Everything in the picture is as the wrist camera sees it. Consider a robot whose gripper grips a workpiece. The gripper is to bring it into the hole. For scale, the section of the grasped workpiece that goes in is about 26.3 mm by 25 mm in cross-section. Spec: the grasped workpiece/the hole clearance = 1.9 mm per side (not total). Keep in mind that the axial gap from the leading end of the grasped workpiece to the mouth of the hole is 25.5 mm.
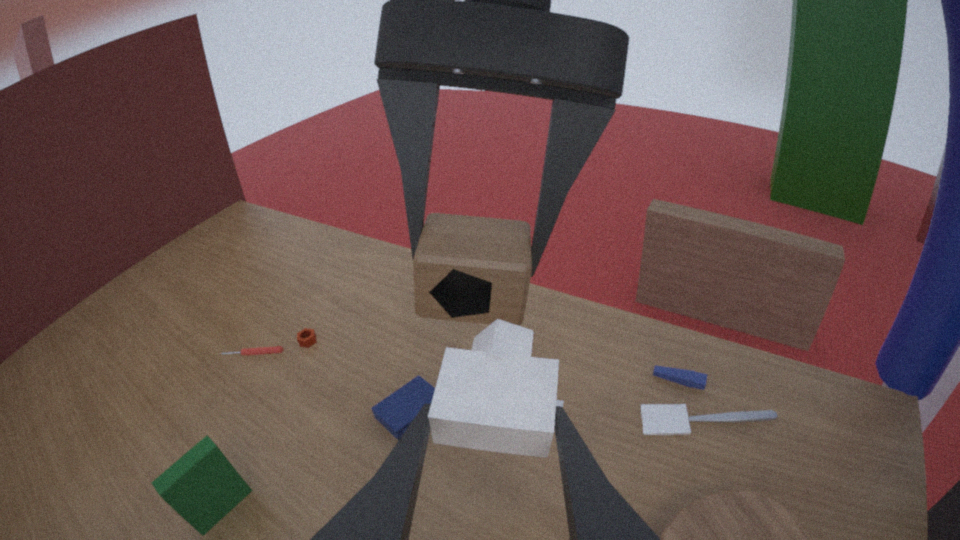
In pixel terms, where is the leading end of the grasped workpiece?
(506, 339)

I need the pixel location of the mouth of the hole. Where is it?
(462, 295)

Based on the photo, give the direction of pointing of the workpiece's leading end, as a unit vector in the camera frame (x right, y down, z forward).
[0.16, -0.66, 0.73]

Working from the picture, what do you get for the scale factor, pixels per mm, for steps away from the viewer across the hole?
1.6

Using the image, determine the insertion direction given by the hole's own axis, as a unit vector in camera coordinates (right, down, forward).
[0.08, -0.62, 0.78]

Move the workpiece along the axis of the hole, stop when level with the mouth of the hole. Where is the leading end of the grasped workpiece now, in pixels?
(508, 300)

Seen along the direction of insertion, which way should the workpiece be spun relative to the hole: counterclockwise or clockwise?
It should be spun clockwise.

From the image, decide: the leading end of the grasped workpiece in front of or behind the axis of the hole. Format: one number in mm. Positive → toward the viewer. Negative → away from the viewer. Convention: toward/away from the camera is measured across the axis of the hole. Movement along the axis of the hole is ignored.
-0.2

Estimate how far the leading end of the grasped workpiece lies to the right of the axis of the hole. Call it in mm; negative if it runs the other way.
21.3

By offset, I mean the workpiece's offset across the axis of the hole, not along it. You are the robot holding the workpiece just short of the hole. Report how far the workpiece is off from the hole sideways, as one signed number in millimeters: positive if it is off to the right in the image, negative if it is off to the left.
+21.3 mm

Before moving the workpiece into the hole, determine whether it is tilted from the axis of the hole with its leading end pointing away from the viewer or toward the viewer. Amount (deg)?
4° toward

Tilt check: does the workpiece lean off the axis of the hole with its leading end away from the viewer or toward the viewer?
Toward

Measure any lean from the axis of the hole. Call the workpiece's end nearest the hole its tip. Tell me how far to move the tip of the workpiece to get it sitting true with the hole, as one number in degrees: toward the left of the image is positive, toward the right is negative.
5°
